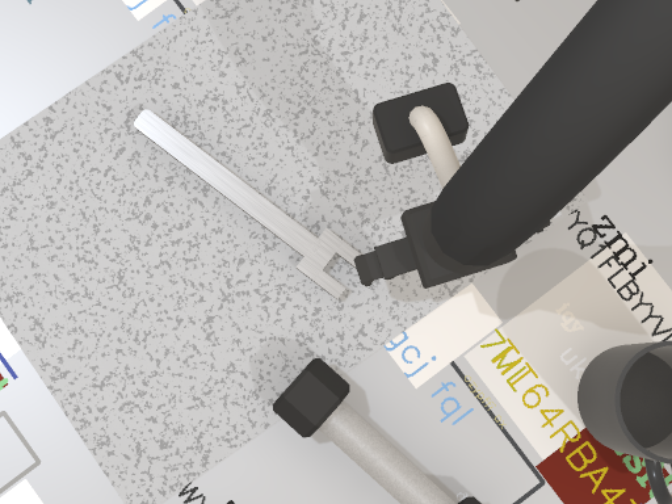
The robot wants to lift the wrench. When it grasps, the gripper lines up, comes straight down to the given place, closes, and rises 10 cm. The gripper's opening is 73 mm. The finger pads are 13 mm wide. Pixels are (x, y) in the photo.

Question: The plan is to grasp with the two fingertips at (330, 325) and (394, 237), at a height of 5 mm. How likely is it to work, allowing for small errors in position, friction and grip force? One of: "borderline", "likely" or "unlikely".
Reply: borderline
